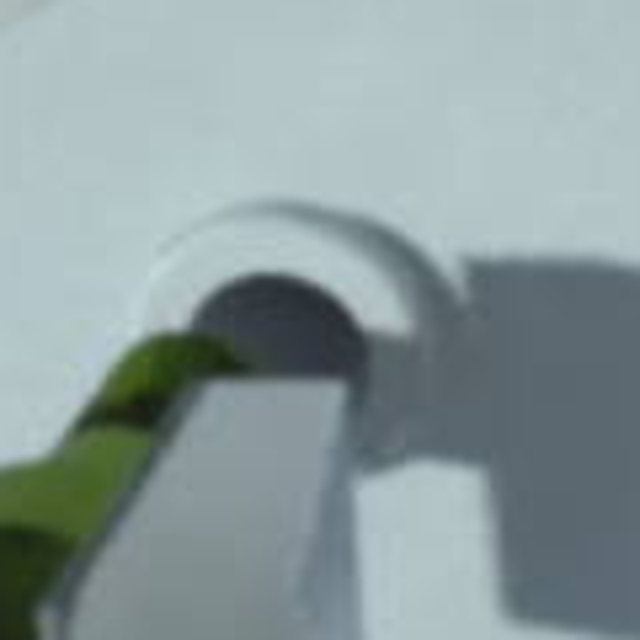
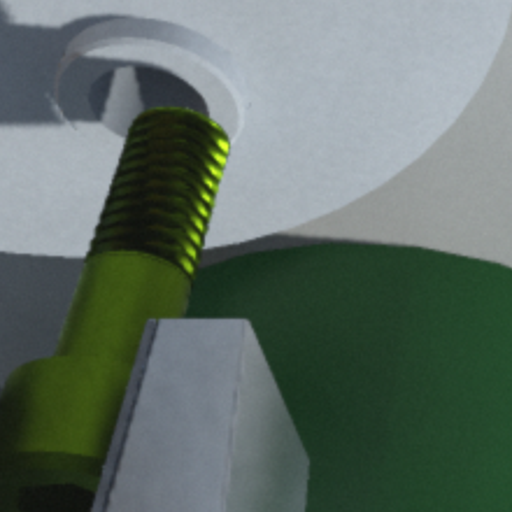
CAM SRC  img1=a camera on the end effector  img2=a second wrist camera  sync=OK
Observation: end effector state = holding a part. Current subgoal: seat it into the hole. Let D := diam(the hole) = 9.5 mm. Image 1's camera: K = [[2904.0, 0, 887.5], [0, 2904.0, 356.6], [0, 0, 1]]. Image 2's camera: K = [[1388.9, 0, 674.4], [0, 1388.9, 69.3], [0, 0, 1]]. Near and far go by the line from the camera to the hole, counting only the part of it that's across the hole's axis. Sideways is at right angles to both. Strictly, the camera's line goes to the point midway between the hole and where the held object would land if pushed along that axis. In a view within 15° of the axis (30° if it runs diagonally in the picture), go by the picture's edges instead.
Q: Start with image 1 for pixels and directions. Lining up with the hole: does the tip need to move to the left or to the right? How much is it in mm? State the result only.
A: 3 mm right

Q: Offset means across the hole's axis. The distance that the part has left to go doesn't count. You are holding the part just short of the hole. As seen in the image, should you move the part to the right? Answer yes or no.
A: Yes

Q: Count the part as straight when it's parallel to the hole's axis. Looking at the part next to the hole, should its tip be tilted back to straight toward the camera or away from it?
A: Its tip should be tilted back toward the camera.

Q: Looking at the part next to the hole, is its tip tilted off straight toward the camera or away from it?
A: Its tip is tilted off away from the camera.

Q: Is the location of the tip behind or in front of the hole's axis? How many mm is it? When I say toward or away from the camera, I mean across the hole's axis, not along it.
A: 2 mm behind

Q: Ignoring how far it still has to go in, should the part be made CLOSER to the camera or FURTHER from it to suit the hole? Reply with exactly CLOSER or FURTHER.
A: CLOSER
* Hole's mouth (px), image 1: [277, 359]
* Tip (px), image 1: [188, 402]
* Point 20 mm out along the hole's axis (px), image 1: [178, 537]
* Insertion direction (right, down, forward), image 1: [0.03, -0.39, 0.92]
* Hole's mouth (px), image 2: [149, 107]
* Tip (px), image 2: [181, 135]
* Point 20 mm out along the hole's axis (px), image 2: [82, 308]
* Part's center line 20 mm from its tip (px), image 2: [114, 356]
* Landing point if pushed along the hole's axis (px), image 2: [191, 101]
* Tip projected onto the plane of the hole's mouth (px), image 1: [207, 371]
